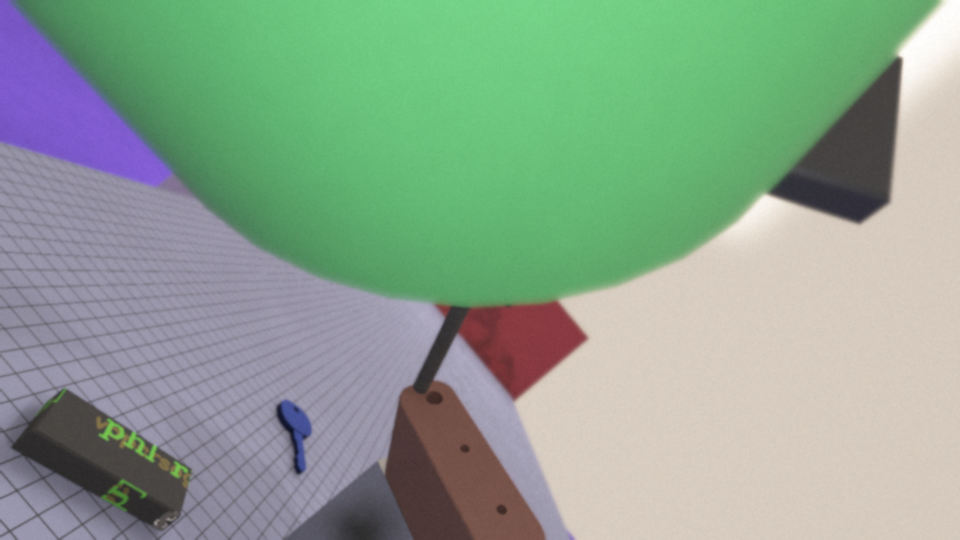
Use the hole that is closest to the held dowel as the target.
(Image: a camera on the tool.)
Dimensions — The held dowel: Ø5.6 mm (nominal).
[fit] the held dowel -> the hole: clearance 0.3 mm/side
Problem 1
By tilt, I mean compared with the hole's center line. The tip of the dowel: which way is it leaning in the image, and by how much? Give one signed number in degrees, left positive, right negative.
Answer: 9°
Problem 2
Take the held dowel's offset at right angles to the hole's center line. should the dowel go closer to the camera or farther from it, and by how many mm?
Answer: closer to the camera, 1.5 mm
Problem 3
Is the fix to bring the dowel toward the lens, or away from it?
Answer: Toward the lens, 1.5 mm.
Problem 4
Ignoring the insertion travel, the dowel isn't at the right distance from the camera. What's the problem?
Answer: It's too far from the camera.
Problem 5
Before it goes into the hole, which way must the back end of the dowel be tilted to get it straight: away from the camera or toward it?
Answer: The back end must be tilted 3° away from the camera.
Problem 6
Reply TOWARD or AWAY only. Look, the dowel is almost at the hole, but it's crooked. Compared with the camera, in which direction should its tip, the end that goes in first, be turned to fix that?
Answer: TOWARD
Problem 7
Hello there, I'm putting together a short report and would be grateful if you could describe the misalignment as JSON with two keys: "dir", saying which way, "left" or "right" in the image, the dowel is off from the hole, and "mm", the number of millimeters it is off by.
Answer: {"dir": "left", "mm": 5.3}
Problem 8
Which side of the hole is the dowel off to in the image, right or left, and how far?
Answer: Left, 5.3 mm
